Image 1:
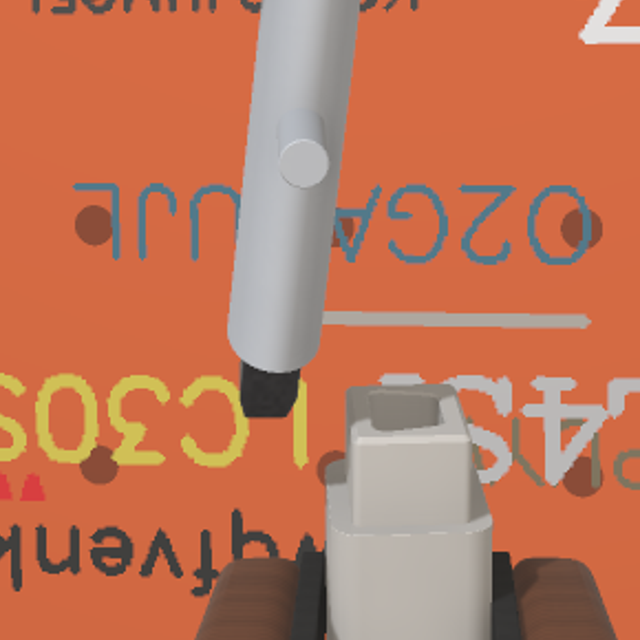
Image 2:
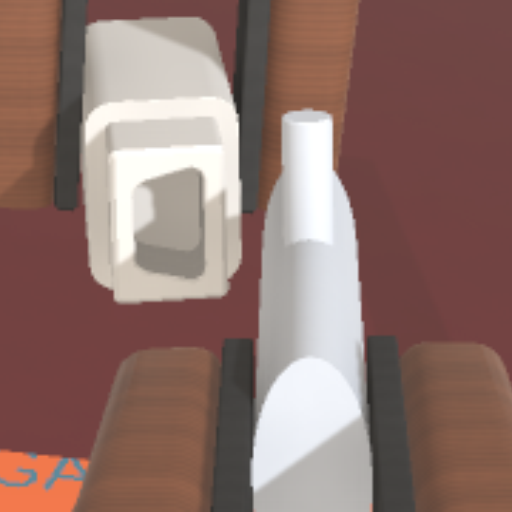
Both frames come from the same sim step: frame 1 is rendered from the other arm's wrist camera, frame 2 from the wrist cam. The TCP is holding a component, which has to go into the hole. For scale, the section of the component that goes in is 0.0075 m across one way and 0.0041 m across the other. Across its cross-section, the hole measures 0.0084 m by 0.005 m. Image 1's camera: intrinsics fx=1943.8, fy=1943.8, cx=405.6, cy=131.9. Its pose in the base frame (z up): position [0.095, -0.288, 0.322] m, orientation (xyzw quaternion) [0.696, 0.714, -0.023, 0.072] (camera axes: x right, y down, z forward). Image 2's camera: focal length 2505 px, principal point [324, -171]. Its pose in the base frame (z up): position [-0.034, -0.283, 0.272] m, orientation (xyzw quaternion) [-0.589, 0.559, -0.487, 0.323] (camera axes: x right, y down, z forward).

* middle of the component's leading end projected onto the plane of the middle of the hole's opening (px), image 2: [308, 228]
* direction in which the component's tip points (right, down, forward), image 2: [-0.01, -0.15, 0.99]
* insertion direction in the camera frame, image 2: [-0.12, -0.22, 0.97]
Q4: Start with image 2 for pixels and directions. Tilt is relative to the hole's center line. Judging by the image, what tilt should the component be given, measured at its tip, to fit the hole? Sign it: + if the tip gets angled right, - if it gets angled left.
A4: -6°
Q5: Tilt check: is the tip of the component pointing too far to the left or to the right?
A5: right
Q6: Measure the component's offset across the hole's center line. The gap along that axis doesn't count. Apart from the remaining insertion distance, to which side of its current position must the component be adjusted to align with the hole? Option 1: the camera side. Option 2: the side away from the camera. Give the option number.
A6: 1
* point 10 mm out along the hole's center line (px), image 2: [179, 282]
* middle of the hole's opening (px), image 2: [169, 226]
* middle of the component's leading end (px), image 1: [265, 403]
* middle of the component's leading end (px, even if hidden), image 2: [309, 230]
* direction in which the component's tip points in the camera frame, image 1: [-0.12, 0.96, 0.26]
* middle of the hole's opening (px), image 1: [406, 409]
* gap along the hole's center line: 0.4 mm
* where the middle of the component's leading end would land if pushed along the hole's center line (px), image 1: [265, 409]
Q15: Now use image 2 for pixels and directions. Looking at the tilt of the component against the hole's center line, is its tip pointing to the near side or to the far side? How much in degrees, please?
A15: far side, 6°
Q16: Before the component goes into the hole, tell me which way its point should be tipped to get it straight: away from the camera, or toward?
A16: Toward
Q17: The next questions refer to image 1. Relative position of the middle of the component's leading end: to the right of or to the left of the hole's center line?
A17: left
